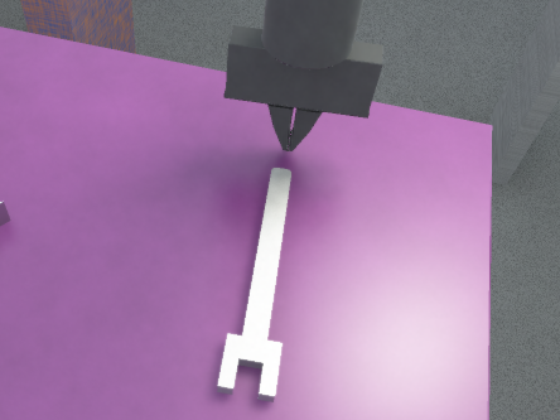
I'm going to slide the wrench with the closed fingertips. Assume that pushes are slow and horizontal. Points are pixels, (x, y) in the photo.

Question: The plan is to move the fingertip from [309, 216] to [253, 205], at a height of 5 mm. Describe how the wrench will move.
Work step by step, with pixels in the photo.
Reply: In the photo, it goes mostly left.
The center of mass is at [264, 278].
The push's line passes above the center of mass.
Pushing left, above the center of mass, turns it counterclockwise.
Answer: It slides, and turns counterclockwise by about 15° (seen from above).
